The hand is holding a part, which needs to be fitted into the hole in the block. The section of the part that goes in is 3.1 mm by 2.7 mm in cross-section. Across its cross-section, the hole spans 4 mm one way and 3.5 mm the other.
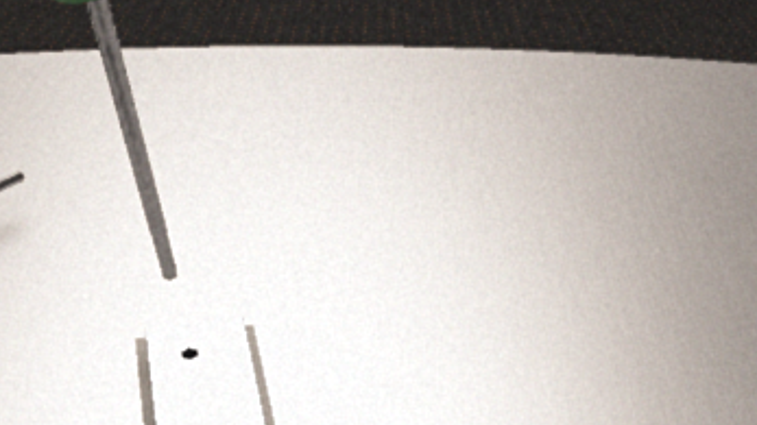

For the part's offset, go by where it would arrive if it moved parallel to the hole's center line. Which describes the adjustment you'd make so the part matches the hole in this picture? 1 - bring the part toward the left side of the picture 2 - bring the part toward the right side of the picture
2
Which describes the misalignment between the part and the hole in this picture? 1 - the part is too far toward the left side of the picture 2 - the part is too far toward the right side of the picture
1
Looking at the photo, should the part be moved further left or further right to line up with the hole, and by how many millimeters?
Further right, 2.0 mm
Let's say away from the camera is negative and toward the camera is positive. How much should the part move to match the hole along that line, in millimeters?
-4.2 mm
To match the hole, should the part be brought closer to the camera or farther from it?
Farther
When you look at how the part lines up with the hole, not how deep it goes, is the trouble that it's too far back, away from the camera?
No
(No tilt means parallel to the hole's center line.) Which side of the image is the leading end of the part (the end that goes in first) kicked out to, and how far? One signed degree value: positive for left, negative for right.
-7°
